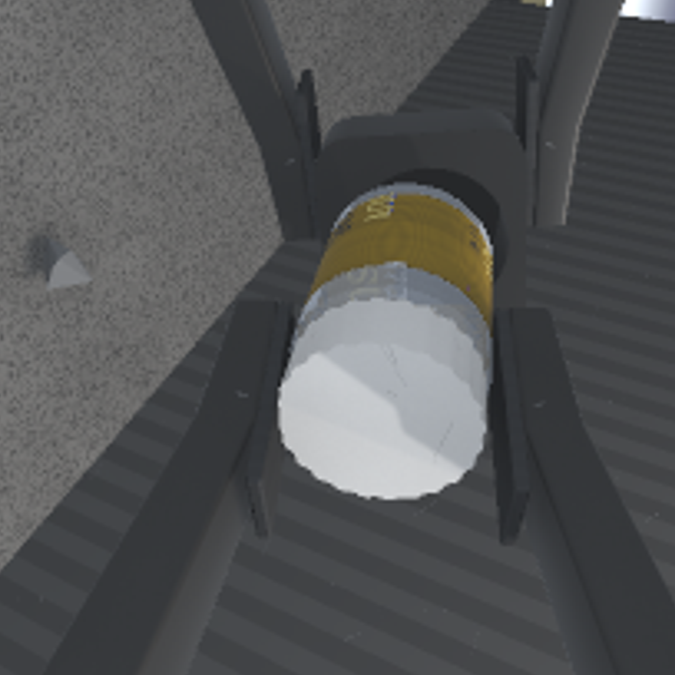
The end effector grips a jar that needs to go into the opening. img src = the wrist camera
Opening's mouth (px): [428, 244]
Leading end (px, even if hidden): [410, 252]
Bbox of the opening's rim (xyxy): [349, 168, 508, 315]
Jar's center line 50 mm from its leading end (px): [383, 402]
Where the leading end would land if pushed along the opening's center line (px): [410, 241]

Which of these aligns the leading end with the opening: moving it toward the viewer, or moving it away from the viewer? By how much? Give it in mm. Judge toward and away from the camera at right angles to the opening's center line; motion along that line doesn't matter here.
Away, 1 mm

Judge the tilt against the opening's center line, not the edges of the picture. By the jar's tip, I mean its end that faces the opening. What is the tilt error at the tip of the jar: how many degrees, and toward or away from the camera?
7° toward the camera

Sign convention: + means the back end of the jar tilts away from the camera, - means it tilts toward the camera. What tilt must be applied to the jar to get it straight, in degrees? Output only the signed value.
-7
